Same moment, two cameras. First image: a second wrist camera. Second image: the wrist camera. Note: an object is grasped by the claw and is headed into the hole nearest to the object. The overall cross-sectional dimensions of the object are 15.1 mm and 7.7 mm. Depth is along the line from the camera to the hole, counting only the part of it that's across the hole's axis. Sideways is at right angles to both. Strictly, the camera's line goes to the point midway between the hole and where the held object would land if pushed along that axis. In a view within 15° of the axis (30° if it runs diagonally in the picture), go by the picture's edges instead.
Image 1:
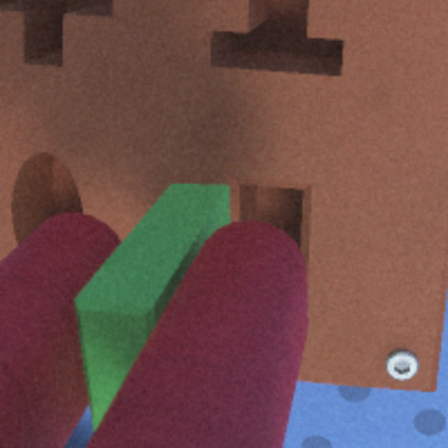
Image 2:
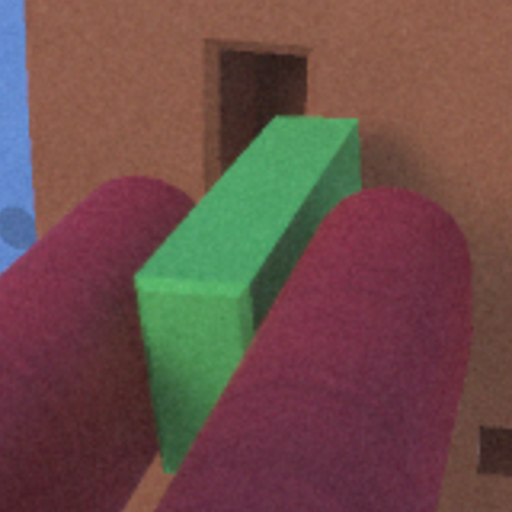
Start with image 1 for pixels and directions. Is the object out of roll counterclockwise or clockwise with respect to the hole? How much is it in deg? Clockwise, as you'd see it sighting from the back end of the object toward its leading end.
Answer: 3° counterclockwise
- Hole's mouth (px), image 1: (268, 244)
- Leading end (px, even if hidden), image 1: (203, 236)
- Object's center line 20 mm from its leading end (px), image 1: (165, 300)
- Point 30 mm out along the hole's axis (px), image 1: (223, 345)
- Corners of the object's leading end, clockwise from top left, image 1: (177, 186), (225, 188), (229, 284), (183, 282)
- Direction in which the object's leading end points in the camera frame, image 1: [0.01, -0.19, 0.98]
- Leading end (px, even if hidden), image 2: (322, 192)
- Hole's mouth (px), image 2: (259, 136)
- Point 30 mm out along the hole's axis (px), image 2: (159, 256)
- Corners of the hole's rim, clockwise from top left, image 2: (215, 52), (304, 59), (302, 217), (217, 208)
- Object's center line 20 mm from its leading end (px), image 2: (266, 281)
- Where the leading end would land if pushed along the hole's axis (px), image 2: (335, 170)
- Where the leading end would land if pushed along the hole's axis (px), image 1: (214, 220)
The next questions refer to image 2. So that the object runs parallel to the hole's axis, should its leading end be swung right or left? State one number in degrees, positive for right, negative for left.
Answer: -1
